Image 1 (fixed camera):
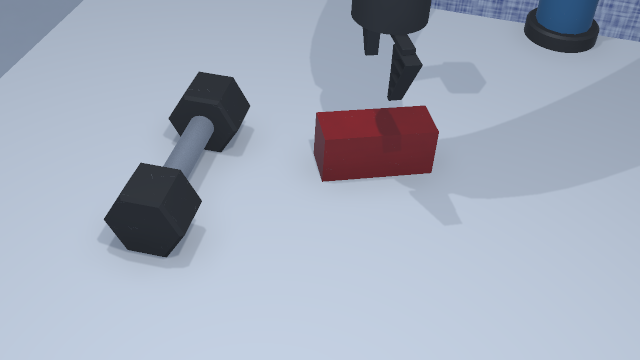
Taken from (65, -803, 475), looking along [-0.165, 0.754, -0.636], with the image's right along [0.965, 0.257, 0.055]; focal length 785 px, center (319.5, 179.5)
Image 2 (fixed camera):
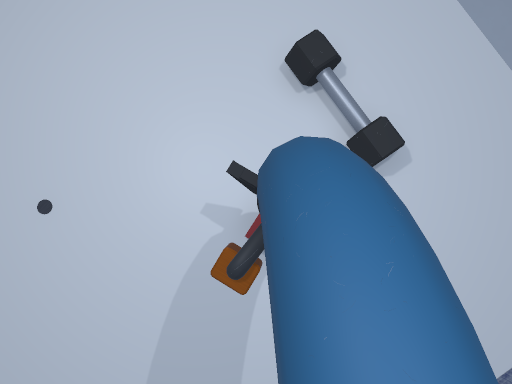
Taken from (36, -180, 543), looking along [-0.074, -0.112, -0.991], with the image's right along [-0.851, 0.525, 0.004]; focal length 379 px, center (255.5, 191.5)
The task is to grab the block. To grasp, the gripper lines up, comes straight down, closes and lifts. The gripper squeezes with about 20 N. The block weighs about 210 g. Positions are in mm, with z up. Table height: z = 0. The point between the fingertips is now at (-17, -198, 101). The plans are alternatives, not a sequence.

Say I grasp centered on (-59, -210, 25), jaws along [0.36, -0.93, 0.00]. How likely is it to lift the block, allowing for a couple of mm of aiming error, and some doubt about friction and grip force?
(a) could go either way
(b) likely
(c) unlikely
b

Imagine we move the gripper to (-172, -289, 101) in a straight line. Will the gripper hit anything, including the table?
No

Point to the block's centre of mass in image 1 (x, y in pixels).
(374, 143)

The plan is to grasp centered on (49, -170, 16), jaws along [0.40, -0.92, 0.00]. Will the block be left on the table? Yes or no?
Yes

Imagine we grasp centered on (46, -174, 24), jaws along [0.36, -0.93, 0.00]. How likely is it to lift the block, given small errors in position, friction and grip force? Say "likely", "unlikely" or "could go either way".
unlikely

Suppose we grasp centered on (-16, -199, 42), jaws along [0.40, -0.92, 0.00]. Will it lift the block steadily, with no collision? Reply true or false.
true

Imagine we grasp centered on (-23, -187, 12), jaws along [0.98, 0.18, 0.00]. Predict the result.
A finger hits the block on the way in.

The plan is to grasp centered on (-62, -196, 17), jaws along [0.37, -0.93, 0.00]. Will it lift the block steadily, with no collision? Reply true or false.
false

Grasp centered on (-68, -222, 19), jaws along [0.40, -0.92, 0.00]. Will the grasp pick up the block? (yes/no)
yes

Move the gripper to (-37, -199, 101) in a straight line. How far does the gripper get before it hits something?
All the way
